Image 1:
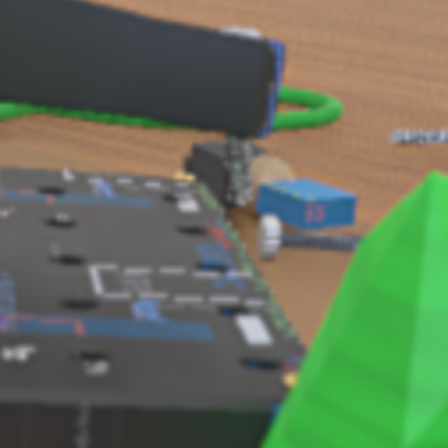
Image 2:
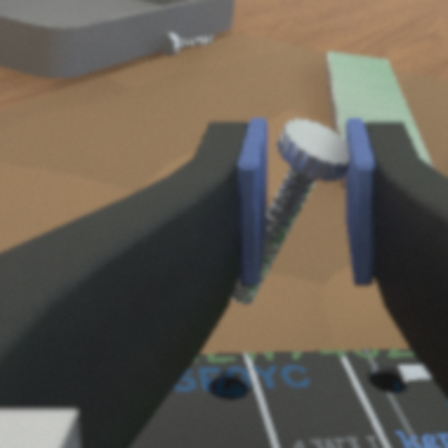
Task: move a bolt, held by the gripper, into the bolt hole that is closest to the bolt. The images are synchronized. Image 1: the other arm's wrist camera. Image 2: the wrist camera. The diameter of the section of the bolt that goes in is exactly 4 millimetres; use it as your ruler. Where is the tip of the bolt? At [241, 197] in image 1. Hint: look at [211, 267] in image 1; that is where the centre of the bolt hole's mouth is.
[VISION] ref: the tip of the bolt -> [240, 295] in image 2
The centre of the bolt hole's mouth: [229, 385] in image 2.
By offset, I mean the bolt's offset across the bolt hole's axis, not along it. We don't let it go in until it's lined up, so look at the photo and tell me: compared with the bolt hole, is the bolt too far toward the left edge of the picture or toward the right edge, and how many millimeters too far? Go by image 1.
Toward the right edge, 3.7 mm

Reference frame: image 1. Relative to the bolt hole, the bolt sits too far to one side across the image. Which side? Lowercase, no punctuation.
right

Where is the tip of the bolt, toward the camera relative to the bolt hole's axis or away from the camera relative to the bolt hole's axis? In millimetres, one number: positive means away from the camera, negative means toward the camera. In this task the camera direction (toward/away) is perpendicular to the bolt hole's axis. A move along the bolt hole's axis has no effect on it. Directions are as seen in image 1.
-0.1

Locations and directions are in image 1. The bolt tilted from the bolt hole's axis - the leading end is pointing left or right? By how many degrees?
Right, 8.8°

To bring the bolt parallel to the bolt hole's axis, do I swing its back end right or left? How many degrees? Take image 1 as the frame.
Right, 8.8°

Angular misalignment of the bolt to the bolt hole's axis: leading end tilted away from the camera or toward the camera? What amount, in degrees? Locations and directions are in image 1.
Away, 15.5°

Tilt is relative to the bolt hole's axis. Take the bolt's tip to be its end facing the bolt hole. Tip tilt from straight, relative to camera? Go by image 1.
15.5° away from the camera.
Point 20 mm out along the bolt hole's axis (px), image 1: [223, 143]
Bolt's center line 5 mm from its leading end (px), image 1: [239, 169]
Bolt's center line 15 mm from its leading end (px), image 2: [284, 210]
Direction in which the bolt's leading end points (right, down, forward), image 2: [-0.41, 0.83, 0.38]
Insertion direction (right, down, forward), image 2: [-0.15, 0.95, 0.28]
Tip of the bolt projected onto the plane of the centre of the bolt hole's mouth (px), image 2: [229, 368]
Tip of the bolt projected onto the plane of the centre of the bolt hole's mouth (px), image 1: [234, 269]
